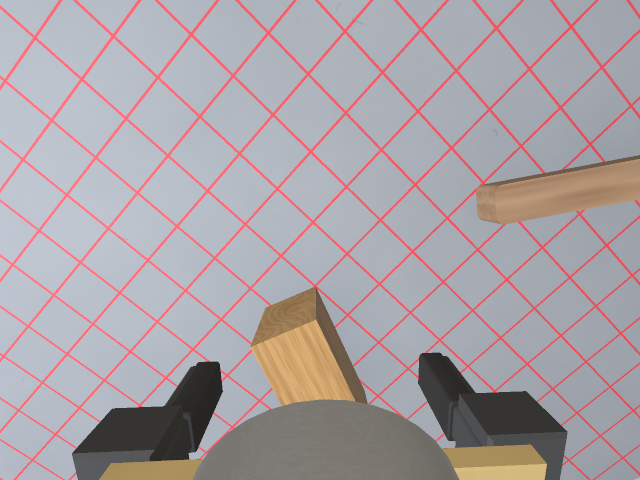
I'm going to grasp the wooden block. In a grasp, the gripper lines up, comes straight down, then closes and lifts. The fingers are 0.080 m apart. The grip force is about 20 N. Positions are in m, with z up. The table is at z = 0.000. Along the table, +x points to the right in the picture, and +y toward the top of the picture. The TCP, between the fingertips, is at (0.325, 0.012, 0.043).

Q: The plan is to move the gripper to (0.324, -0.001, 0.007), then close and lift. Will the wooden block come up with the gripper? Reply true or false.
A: true

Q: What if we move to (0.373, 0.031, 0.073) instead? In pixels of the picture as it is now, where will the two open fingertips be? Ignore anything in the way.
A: (351, 386) and (623, 375)

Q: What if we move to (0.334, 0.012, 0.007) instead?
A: (260, 331) and (411, 326)

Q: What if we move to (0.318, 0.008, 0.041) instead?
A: (206, 383) and (399, 375)

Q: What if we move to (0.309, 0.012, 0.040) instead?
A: (184, 372) and (377, 365)

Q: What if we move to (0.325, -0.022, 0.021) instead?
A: (240, 409) and (398, 402)

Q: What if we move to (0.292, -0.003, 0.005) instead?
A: (185, 355) and (332, 349)

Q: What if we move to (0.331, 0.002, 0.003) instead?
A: (257, 344) and (401, 339)

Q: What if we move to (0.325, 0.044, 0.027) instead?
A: (228, 287) and (410, 281)
